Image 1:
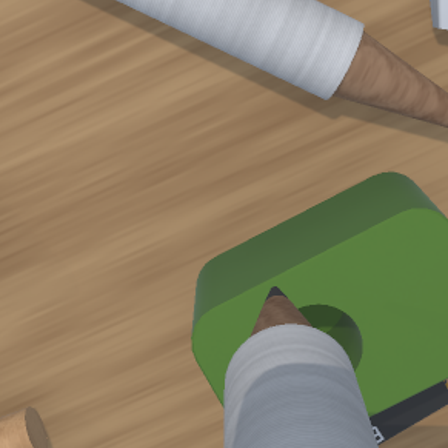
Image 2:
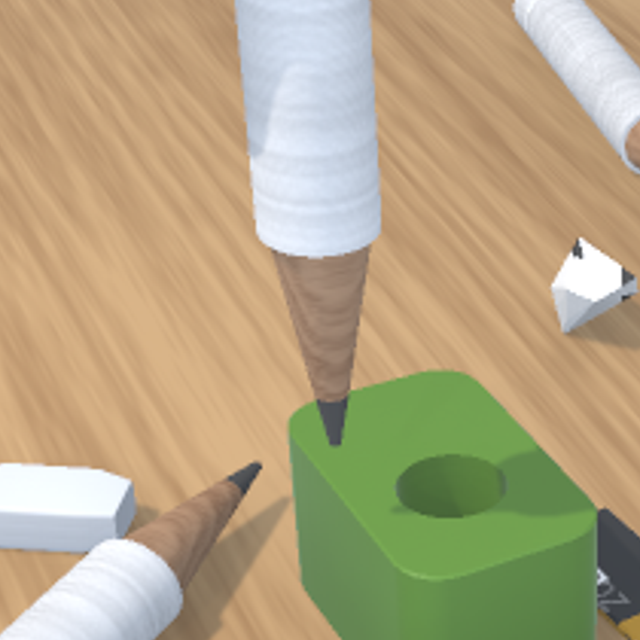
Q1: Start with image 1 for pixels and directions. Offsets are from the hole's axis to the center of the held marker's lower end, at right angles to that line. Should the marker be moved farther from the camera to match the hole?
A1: Yes
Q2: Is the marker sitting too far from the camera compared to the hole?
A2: No
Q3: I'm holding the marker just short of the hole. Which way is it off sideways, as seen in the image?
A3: Left.
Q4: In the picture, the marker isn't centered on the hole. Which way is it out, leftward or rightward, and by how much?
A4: Leftward, 5.3 mm
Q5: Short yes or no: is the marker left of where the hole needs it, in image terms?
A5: Yes
